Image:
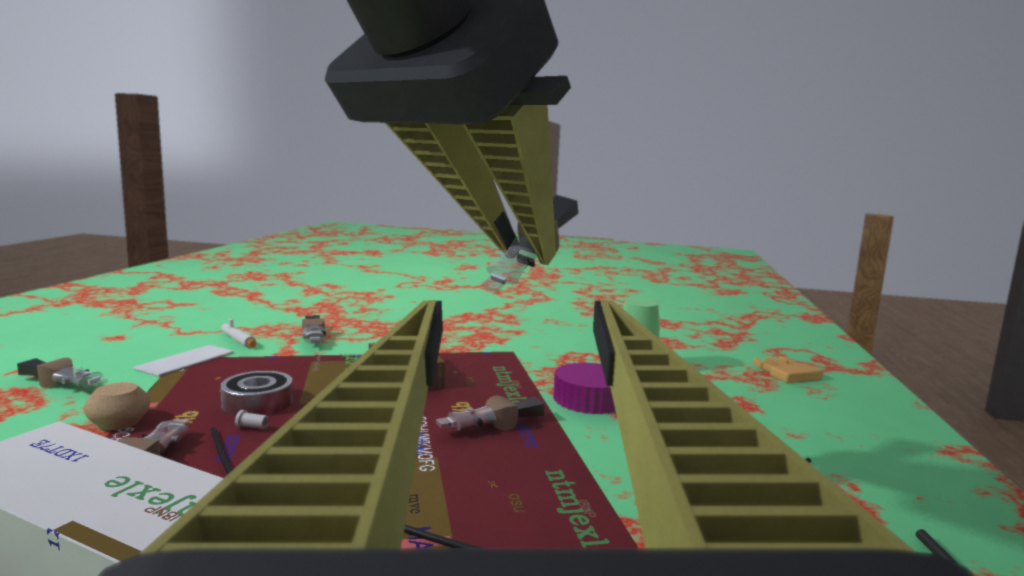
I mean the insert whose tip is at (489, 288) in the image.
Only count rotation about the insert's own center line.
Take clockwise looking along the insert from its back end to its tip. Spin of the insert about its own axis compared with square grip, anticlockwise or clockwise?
Anticlockwise
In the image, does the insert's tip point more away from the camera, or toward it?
Toward
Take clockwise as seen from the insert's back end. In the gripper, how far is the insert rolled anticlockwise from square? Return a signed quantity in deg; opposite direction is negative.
11
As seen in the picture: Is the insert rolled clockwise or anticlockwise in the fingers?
Clockwise
